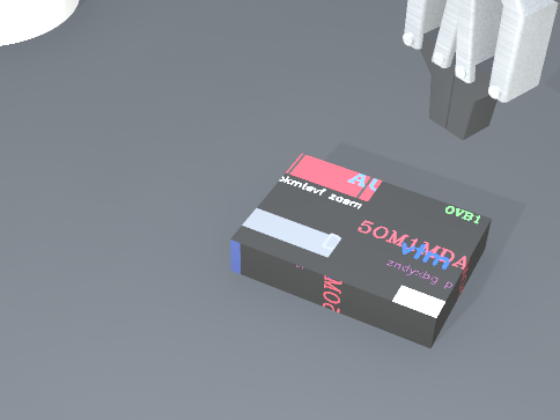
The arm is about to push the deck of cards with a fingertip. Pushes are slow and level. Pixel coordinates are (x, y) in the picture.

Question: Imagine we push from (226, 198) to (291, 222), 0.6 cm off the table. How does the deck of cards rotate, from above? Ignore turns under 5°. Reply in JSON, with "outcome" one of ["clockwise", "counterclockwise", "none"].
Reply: {"outcome": "none"}
